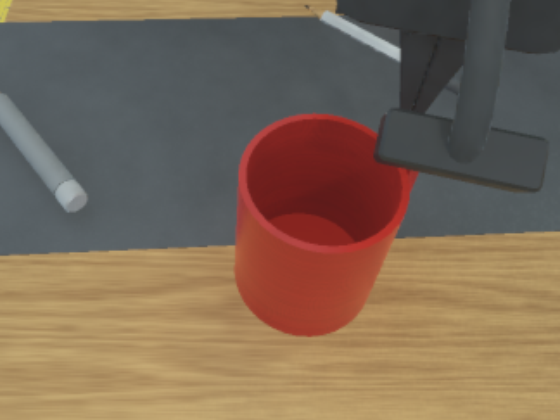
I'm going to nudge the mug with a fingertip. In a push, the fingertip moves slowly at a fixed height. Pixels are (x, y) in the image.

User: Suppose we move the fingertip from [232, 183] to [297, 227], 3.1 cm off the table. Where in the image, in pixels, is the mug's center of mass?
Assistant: [319, 230]

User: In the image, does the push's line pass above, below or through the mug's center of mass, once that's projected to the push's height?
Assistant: Through it

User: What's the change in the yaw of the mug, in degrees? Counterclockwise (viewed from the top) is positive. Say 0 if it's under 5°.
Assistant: 0
